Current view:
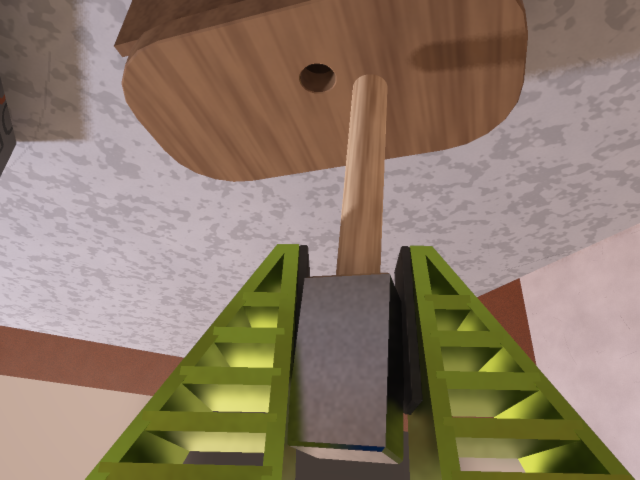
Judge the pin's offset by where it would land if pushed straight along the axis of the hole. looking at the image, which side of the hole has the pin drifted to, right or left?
right
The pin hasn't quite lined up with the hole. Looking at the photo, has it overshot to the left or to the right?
It has overshot to the right.
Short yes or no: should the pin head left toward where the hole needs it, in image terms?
Yes
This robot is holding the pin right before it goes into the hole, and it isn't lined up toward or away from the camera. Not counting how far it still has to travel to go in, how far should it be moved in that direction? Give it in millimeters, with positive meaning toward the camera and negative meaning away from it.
-3.9 mm
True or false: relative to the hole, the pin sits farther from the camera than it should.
False
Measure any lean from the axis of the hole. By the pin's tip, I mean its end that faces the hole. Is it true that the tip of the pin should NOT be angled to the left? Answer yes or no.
no
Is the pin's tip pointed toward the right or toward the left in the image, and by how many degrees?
Toward the right, 3°
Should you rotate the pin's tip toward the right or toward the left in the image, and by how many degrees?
Toward the left, 3°
